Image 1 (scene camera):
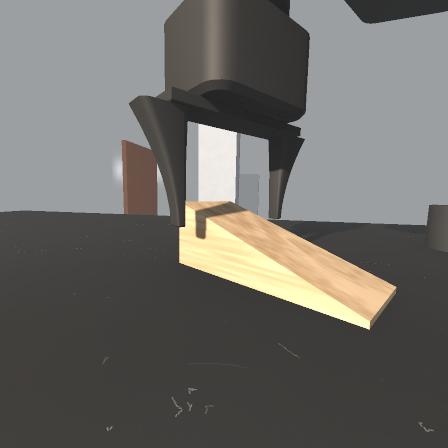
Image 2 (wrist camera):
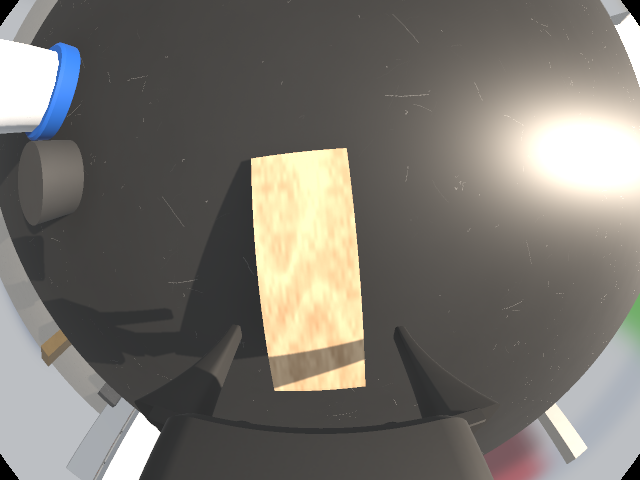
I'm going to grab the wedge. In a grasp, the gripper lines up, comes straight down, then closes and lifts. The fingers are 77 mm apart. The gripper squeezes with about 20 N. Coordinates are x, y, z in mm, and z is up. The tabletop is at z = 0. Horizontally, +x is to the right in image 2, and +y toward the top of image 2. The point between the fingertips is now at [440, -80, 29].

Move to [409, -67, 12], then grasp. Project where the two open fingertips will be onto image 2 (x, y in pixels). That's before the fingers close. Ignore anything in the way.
[196, 289] and [331, 295]

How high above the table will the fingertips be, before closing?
12 mm

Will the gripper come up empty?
Yes
